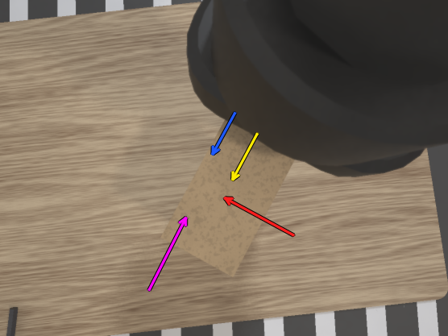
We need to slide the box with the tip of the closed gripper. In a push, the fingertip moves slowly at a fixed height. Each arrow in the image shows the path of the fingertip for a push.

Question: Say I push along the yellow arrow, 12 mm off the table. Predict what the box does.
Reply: It slides along with almost no turn.
